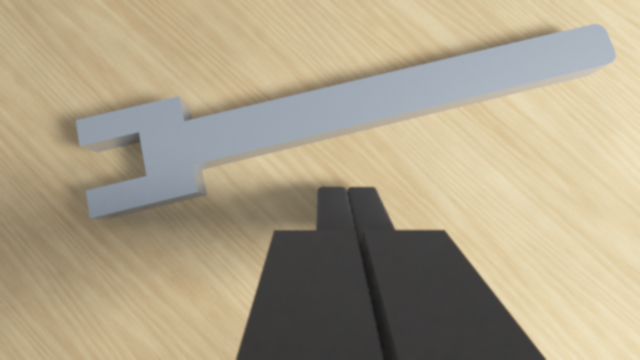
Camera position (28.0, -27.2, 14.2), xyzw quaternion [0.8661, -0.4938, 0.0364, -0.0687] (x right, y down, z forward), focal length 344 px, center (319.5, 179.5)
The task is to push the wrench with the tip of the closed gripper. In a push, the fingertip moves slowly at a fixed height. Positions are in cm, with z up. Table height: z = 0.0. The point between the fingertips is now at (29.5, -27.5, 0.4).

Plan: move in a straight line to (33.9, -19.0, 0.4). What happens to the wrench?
It slides, and turns clockwise by about 25° (seen from above).

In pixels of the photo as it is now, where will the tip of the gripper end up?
(229, 20)

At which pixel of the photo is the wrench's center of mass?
(328, 113)
